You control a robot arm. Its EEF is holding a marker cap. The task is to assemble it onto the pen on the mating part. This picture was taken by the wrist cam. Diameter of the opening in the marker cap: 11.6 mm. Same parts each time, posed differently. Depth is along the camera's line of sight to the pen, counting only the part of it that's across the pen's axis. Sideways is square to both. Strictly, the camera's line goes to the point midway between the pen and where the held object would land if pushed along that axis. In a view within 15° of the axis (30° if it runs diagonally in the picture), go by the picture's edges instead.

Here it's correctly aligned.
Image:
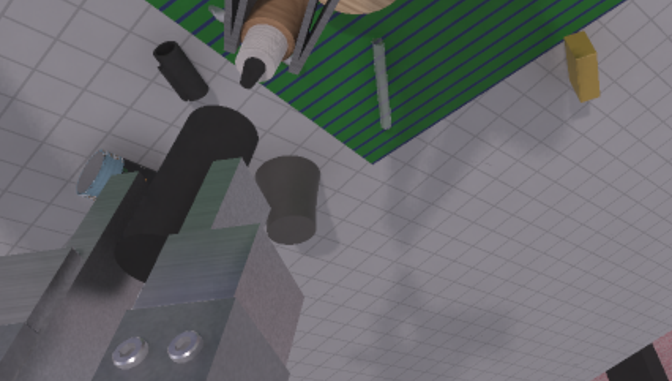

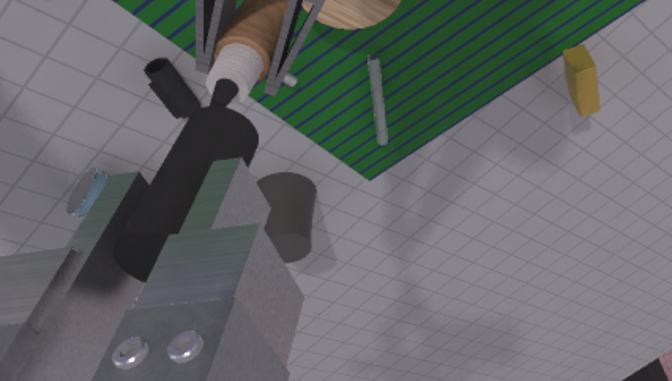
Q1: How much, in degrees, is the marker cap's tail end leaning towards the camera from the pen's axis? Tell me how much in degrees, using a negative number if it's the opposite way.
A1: 0

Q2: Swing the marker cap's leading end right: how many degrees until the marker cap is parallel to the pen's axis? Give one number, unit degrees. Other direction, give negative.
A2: 0

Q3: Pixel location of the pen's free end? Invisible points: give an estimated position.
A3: (216, 106)

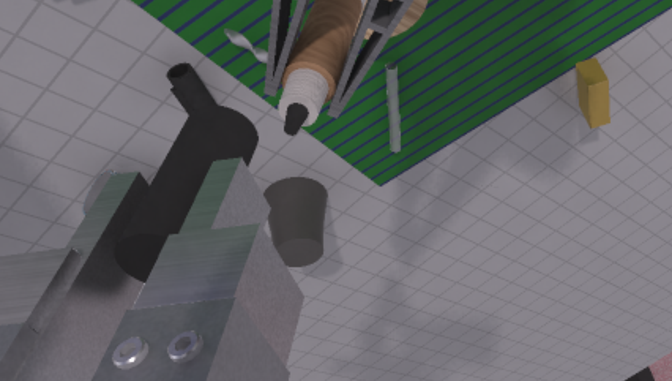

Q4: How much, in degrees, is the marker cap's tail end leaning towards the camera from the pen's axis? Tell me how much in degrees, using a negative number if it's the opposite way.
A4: -1

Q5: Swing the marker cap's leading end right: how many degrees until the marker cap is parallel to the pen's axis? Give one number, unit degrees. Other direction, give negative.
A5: 1

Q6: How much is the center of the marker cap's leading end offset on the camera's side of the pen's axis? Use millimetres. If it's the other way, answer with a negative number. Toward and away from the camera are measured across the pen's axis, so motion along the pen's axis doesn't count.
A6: 1

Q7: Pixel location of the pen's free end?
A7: (290, 130)

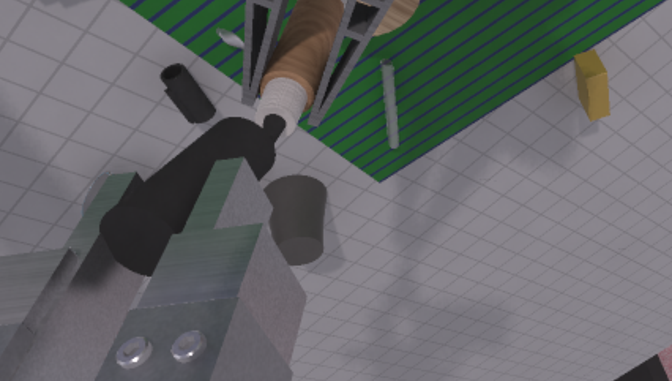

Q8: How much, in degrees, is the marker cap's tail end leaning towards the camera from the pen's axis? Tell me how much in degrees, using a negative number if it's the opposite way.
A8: 7

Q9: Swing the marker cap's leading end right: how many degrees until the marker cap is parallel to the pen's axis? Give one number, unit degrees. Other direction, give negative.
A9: -14

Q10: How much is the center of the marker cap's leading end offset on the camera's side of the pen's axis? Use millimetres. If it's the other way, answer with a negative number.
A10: 2

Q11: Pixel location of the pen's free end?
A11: (266, 142)

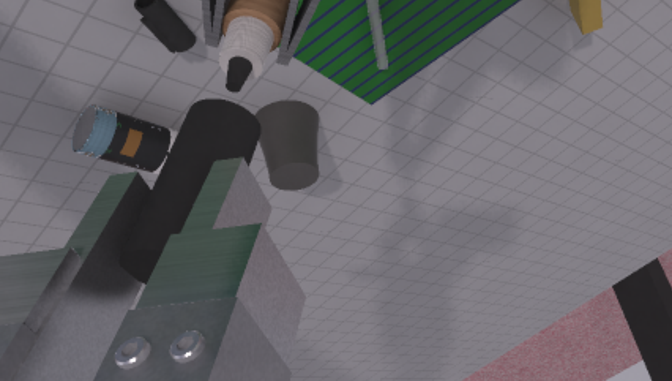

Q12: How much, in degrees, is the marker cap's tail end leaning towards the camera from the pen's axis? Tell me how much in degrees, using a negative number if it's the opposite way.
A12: -3

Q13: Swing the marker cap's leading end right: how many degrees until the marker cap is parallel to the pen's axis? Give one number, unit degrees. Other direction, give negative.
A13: -3

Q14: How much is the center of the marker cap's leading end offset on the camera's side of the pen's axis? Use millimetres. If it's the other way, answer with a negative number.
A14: -2

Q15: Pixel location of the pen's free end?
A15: (233, 87)

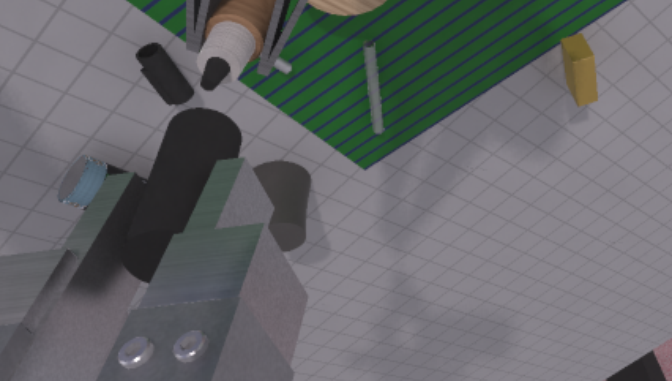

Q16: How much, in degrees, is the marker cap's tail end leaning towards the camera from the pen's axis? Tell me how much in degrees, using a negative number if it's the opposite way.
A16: 6

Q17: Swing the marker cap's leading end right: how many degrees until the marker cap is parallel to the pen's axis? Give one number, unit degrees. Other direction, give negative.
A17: 6

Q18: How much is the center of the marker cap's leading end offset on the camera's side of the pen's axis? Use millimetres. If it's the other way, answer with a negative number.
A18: -7

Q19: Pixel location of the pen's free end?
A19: (207, 85)

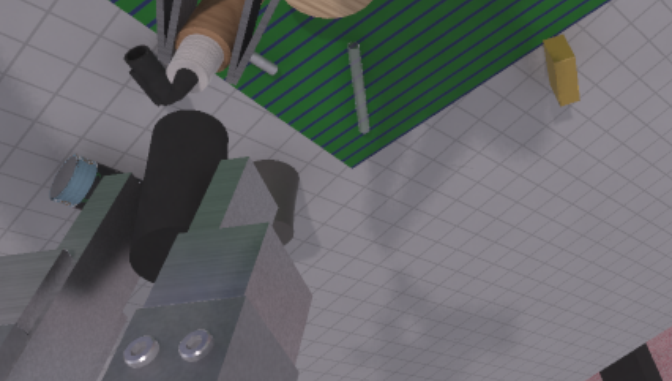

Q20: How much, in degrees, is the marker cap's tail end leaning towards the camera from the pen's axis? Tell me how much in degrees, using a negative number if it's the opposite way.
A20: 11

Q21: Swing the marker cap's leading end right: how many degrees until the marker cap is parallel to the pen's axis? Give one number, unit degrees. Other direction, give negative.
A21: 11

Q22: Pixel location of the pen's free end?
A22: (176, 95)

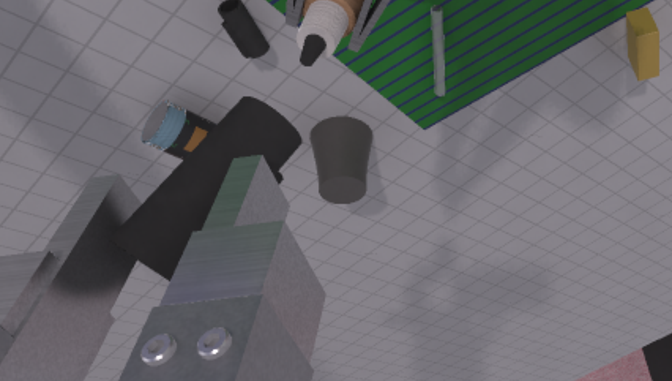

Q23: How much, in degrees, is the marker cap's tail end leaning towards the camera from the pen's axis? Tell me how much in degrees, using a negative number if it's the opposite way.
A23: -27

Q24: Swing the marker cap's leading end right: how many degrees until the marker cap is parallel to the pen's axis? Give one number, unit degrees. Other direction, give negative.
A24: -14

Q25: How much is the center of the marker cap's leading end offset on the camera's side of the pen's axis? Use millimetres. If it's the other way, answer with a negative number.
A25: 2

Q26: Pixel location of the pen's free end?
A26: (306, 61)
